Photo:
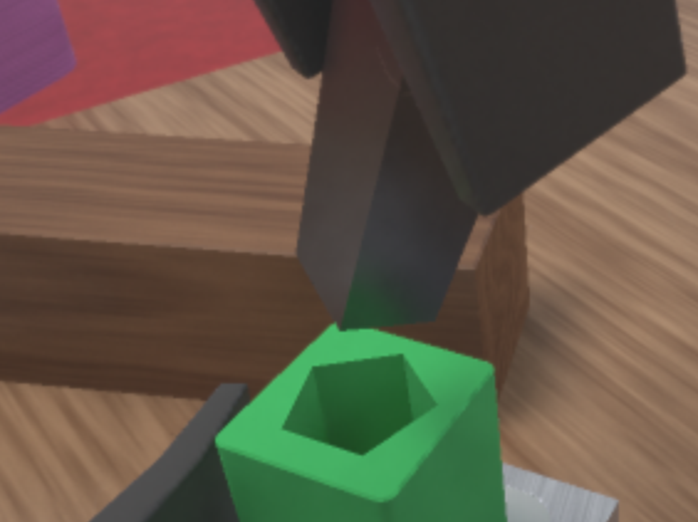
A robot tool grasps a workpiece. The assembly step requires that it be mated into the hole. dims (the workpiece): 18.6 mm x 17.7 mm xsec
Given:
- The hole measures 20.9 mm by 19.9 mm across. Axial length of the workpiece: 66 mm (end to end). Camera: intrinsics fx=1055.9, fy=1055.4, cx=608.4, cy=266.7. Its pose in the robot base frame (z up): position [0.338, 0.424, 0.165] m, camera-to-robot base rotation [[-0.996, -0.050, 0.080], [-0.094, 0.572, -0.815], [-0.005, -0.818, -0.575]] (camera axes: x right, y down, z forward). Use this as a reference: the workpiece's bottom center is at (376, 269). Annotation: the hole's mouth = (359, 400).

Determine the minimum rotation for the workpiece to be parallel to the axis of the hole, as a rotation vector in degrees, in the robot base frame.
[22, 21, 0]
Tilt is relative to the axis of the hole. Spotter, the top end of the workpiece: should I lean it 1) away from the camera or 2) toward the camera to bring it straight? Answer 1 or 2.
1
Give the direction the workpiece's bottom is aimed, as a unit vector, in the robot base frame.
[0.35, -0.36, -0.86]
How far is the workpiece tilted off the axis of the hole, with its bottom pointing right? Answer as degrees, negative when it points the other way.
-11
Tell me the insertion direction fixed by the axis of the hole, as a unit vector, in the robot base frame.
[0.00, 0.00, -1.00]
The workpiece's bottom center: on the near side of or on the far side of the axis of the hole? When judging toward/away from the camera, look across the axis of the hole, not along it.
near side
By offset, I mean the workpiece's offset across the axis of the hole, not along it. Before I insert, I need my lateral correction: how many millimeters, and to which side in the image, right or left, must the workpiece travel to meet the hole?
5 mm, left
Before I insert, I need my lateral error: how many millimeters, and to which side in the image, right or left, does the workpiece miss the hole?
5 mm, right
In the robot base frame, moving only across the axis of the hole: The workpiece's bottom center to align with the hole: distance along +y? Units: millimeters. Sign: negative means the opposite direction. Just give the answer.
-2
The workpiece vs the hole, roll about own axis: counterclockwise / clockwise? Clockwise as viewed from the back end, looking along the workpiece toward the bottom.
clockwise
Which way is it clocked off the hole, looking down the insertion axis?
Clockwise
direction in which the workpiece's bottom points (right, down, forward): [-0.32, 0.48, 0.82]
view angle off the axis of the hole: 49°
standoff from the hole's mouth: 24 mm
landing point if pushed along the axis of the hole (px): (399, 413)
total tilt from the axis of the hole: 30°
